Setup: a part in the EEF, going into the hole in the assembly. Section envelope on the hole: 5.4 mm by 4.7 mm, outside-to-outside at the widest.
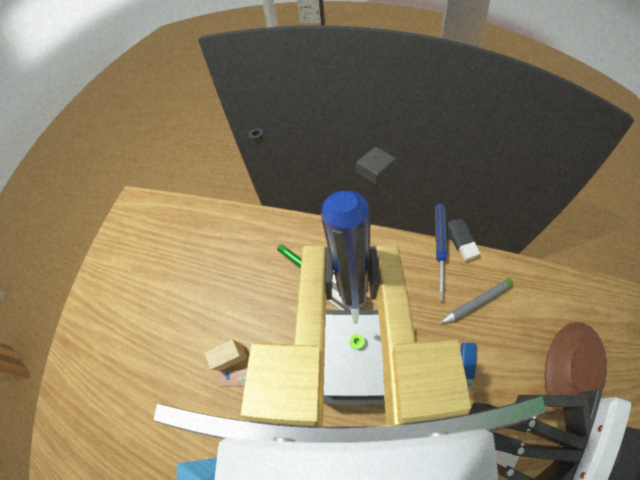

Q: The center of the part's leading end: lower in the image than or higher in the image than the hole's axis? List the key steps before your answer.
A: Tip at [355, 321], hole at [356, 341]
Gap along the axis ≈ 24.4 mm
Pushed straight in, it lands at [354, 327]
Its miss has a component of 13.4 px toward the top of the picture
Scale that way ≈ 1.29 px/mm
Offset = 13.4 / 1.29 = 10.4 mm
Answer: higher

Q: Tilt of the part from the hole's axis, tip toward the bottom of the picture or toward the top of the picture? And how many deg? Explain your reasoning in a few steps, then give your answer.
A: Tip at [355, 321]
50 mm back along its center line: [353, 296]
If it were straight, that would be at [360, 300]
The difference has a component of 4.1 px toward the top of the picture
At about 1.88 px/mm, that's 4.1 / 1.88 = 2.2 mm
Its top leans asin(2.2 / 50) = 3° that way, so its tip points toward the bottom of the picture
Answer: down, 3 degrees

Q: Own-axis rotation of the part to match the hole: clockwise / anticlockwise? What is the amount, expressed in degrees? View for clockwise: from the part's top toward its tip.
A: Can't tell exactly from this view: probably between 8 degrees clockwise and 31 degrees anticlockwise. A closer look or another angle would help.

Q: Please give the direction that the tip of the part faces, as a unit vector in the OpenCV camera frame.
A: [0.14, 0.51, 0.85]

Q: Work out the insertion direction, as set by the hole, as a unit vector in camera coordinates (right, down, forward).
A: [0.08, 0.48, 0.88]
